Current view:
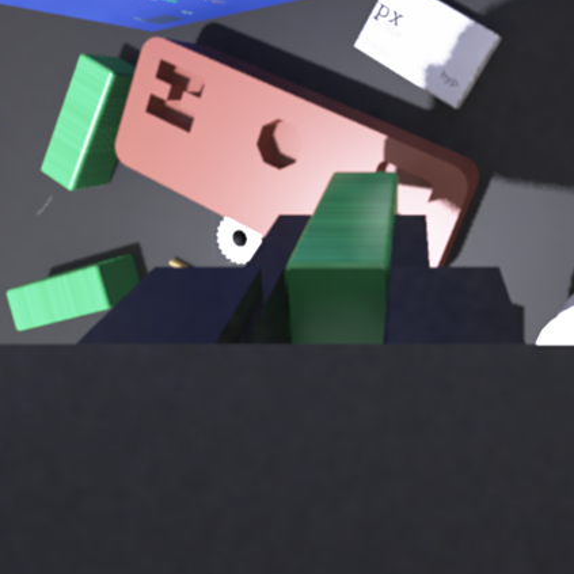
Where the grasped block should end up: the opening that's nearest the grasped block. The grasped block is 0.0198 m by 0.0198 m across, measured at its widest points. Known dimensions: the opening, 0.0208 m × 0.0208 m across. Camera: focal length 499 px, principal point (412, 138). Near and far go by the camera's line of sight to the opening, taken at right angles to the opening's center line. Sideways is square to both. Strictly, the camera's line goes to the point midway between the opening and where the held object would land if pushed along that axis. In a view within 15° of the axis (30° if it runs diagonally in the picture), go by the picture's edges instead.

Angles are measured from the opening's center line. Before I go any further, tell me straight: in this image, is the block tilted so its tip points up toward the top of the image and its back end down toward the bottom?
Yes
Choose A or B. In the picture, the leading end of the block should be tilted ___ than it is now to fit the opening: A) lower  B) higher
A
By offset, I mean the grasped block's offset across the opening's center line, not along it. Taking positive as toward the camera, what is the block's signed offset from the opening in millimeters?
-0.9 mm
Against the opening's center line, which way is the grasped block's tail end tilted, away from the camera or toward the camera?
Toward
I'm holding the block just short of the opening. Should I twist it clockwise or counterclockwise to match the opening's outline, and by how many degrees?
Clockwise, 20 degrees.
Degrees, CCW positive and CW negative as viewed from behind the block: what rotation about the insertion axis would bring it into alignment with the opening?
-20°
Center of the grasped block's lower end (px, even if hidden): (365, 202)
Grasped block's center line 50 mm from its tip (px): (343, 290)
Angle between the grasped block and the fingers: 0 deg
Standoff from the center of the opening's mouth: 21.7 mm
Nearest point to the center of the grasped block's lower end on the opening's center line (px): (374, 212)
